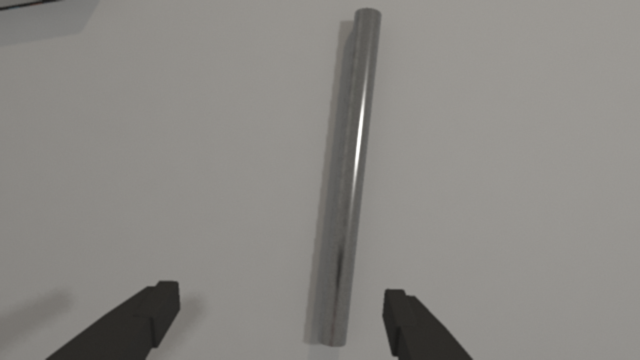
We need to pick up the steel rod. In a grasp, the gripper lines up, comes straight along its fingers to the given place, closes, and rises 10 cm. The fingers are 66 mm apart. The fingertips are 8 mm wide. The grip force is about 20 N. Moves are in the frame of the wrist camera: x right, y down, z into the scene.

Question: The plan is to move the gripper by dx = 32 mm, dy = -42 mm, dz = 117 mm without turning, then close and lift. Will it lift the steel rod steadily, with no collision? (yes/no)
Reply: yes
